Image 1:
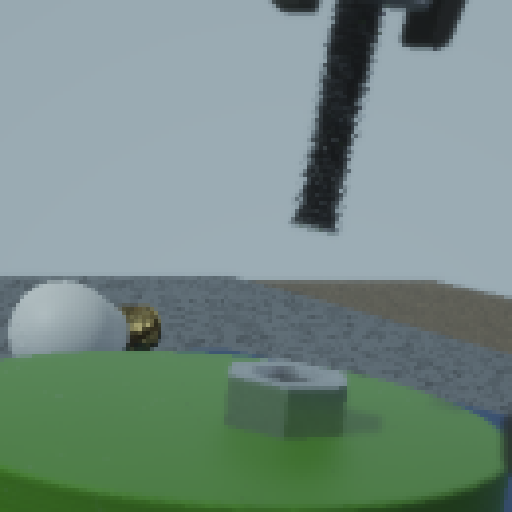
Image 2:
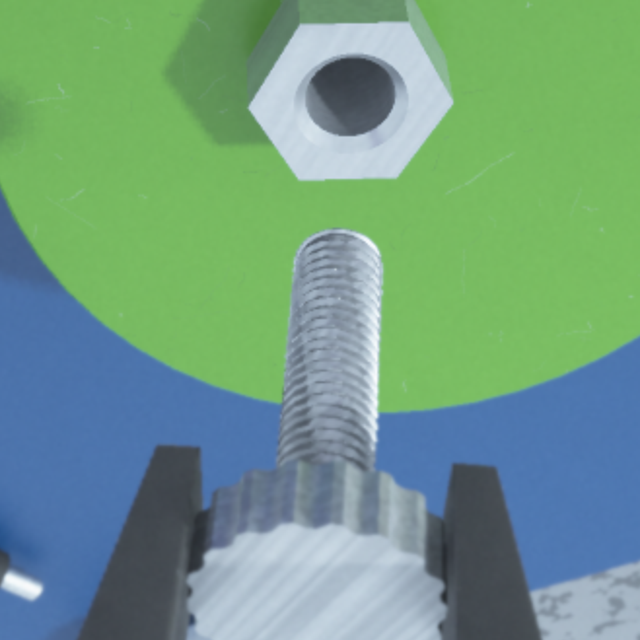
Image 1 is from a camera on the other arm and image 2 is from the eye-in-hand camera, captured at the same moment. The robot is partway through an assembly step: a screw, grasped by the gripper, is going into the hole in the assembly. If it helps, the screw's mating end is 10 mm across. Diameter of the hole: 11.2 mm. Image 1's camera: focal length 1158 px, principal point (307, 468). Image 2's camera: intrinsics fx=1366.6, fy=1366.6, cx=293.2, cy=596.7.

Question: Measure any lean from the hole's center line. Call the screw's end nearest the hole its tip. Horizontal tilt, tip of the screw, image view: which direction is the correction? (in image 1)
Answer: Right
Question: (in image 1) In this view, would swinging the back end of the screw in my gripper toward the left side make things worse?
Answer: No
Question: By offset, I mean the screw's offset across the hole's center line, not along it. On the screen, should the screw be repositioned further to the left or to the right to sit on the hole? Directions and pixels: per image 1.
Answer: It should be repositioned further to the left.
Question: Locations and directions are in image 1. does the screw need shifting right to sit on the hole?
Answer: no
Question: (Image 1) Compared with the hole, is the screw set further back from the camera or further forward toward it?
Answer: Further back
